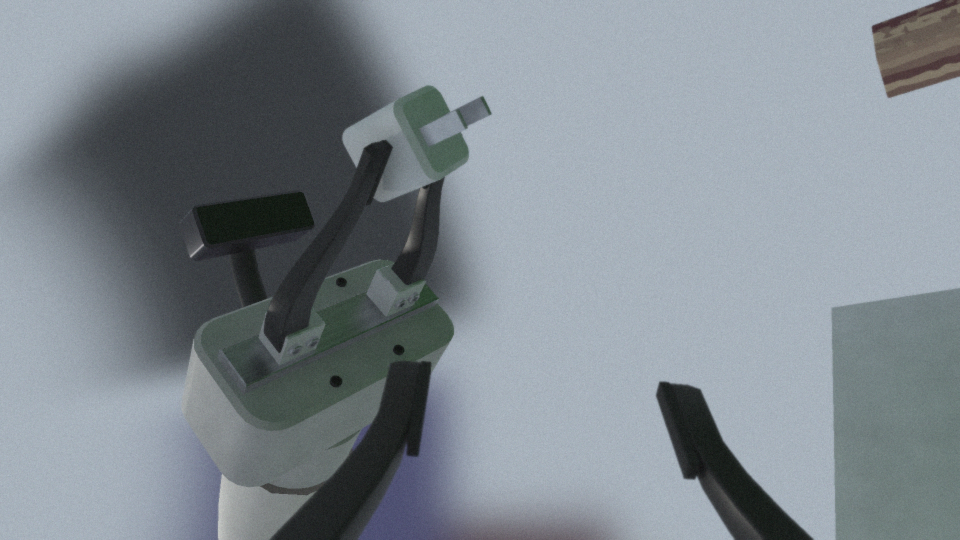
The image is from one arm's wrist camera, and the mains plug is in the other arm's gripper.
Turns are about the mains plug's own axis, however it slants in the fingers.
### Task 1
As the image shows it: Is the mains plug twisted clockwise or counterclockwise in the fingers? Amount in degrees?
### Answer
counterclockwise, 12°
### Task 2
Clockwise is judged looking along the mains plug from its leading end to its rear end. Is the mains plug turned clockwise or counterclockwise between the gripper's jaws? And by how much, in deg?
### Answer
counterclockwise, 12°
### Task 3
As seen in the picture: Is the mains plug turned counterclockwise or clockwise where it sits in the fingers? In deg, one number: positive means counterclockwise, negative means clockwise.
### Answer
+12
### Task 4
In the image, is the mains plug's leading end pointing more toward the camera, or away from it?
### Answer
toward
